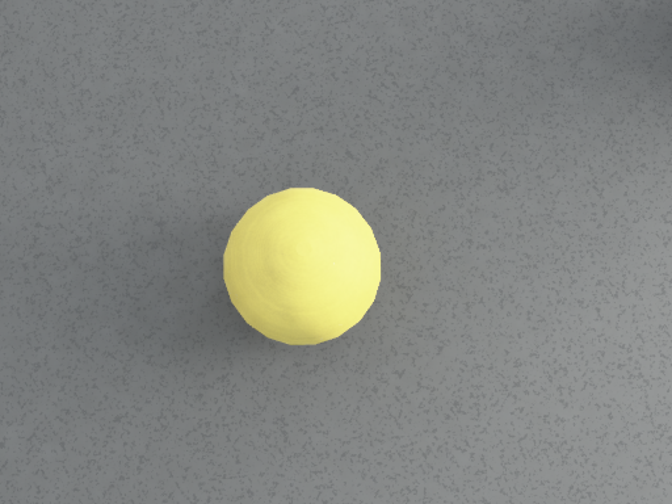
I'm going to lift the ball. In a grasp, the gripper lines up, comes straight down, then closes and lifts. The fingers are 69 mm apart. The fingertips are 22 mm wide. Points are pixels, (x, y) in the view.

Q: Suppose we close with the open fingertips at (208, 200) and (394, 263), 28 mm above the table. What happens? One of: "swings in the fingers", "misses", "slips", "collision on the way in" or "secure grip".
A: secure grip
